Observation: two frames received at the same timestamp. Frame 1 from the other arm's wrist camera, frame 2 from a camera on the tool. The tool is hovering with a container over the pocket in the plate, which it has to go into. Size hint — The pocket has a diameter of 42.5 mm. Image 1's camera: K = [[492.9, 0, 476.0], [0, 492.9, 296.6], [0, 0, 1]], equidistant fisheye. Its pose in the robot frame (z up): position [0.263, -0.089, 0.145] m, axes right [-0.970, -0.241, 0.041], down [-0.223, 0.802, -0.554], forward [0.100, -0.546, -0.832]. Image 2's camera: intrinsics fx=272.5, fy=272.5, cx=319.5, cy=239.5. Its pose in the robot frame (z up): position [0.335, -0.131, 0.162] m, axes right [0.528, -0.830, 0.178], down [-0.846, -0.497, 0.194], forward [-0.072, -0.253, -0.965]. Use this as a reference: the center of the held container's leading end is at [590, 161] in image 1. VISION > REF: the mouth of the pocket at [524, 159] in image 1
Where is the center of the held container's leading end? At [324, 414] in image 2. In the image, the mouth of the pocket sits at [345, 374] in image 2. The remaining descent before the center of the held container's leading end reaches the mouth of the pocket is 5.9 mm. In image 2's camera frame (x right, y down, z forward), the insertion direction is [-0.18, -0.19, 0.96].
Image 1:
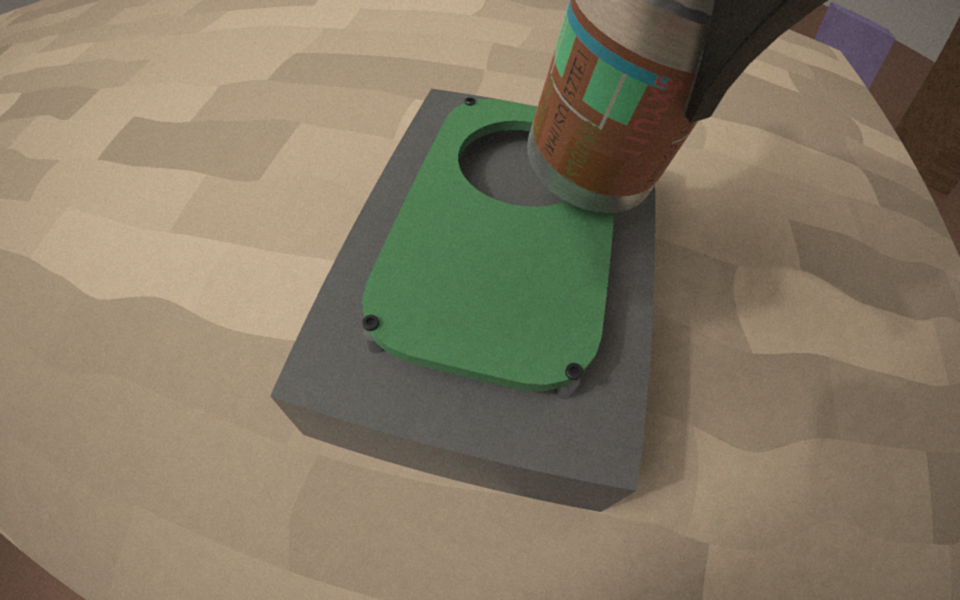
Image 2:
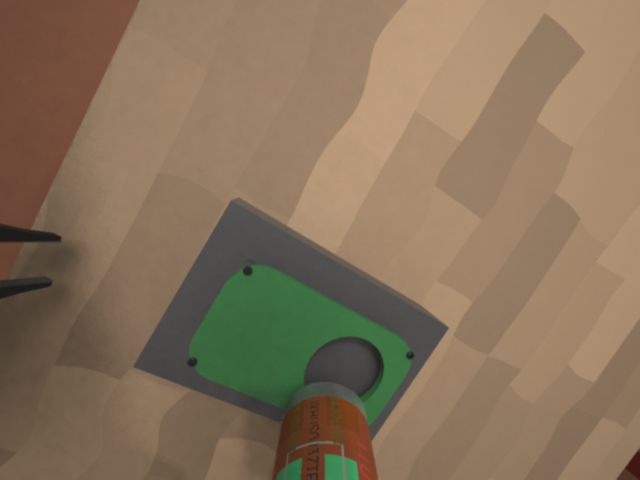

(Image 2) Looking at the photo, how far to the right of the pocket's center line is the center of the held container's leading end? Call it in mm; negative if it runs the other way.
-15.8
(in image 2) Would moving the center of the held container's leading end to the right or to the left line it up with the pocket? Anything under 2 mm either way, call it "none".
right
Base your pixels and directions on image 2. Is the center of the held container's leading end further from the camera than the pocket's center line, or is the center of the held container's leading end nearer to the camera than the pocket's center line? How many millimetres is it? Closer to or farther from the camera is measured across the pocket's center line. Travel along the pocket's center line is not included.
further, 12.9 mm
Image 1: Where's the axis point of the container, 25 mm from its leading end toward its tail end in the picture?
[617, 105]
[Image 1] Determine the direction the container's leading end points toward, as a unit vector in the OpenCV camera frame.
[-0.11, 0.40, 0.91]
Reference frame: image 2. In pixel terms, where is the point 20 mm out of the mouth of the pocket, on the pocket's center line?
[357, 404]
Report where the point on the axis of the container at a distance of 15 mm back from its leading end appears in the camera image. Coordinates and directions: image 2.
[324, 442]
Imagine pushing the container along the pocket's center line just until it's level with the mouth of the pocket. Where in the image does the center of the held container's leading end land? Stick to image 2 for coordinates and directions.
[322, 405]
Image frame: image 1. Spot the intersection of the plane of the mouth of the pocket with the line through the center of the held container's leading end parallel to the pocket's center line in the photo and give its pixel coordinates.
[586, 175]
